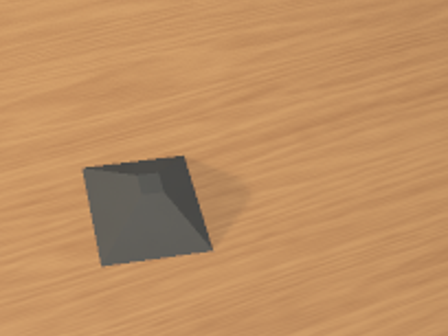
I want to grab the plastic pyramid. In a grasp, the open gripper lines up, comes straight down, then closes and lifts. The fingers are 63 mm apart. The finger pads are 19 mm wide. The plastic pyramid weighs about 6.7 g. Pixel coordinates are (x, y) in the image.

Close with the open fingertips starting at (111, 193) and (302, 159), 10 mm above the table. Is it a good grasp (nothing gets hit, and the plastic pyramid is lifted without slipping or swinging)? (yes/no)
no
